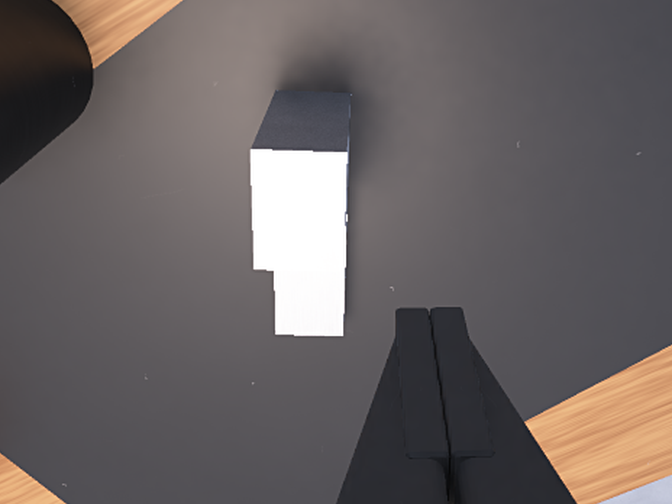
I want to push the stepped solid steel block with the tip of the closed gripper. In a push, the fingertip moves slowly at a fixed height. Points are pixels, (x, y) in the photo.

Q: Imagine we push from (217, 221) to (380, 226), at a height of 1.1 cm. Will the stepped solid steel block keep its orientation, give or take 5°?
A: No.

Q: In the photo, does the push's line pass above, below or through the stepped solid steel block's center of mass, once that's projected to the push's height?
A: Below it

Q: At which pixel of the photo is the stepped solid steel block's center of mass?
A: (307, 198)

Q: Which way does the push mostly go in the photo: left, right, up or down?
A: right
